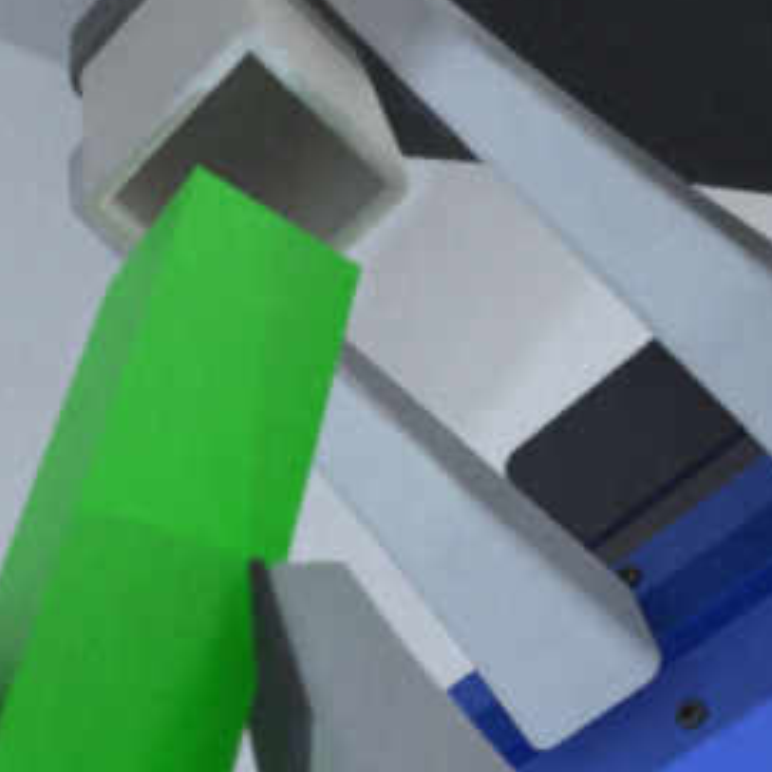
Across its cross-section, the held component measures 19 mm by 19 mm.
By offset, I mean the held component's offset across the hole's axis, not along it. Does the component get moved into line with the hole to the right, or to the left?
right
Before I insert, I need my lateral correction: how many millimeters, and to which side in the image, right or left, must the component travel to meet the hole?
3.4 mm, right
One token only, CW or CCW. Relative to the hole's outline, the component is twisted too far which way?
CCW
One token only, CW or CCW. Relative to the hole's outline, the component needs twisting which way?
CW
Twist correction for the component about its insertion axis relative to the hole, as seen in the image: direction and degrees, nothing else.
clockwise 13.0°
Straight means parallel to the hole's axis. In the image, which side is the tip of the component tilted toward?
Right
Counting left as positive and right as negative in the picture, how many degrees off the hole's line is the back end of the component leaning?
19.4°
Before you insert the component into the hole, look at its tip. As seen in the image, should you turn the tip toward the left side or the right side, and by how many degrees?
The left side, 19.4 degrees
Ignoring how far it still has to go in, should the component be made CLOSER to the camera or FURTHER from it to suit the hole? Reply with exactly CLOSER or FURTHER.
CLOSER
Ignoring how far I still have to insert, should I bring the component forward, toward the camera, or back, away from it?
I should bring it forward.
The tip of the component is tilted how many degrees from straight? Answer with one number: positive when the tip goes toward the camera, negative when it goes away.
+12.0°
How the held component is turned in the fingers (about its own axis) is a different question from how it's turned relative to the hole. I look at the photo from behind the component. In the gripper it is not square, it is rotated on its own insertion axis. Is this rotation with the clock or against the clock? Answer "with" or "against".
with
